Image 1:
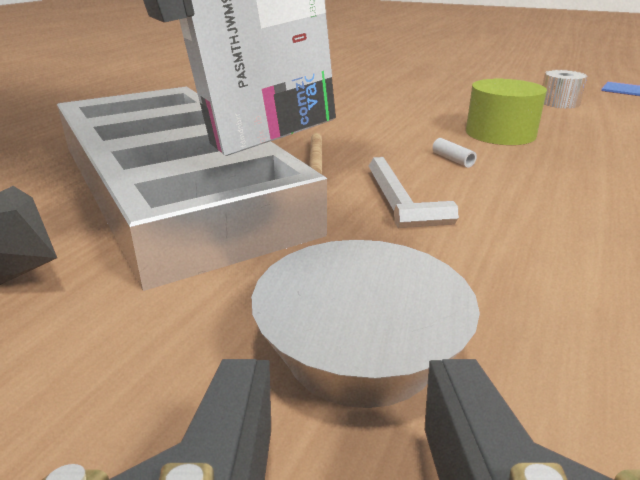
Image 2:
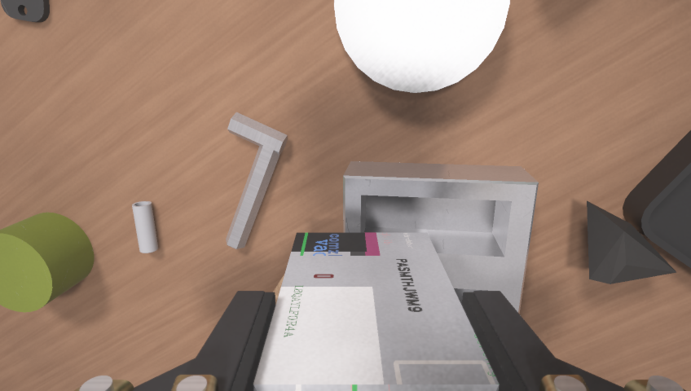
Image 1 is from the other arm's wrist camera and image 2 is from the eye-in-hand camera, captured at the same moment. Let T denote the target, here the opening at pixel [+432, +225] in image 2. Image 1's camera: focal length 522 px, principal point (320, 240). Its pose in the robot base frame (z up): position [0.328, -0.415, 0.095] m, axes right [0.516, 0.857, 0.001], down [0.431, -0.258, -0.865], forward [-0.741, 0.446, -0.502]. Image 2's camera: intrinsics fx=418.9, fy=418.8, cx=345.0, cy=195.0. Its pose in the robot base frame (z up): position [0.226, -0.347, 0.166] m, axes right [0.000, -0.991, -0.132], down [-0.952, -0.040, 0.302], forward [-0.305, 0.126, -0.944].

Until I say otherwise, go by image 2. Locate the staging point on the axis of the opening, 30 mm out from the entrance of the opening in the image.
(439, 264)
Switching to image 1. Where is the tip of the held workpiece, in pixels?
(274, 132)
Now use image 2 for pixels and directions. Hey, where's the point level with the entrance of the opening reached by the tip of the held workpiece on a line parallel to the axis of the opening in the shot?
(364, 237)
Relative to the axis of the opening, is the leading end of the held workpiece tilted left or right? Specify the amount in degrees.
7.6° left
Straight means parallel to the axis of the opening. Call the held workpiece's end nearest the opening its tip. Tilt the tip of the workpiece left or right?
Right
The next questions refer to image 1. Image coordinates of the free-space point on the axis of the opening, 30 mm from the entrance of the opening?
(209, 89)
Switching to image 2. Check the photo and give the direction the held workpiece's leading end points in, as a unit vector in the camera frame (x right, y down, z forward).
[0.00, -0.31, 0.95]
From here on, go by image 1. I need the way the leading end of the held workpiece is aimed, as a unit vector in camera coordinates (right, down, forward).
[0.11, 0.82, 0.56]
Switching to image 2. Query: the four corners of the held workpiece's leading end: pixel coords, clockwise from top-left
(299, 234), (423, 234), (421, 264), (300, 264)
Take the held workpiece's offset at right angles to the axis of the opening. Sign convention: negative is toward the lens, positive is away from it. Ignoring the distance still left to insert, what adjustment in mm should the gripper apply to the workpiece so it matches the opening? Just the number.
-6.0
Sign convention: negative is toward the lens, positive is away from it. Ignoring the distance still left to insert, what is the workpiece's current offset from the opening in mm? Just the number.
6.0
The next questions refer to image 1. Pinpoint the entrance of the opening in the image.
(219, 178)
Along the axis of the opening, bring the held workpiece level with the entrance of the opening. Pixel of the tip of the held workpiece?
(275, 159)
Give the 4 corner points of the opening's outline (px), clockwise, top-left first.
(133, 183), (273, 154), (300, 173), (151, 208)
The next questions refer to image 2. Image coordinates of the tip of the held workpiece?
(361, 249)
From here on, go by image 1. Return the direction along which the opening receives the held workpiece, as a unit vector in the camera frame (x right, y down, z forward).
[0.00, 0.86, 0.50]
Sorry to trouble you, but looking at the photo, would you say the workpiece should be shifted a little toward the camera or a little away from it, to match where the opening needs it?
toward
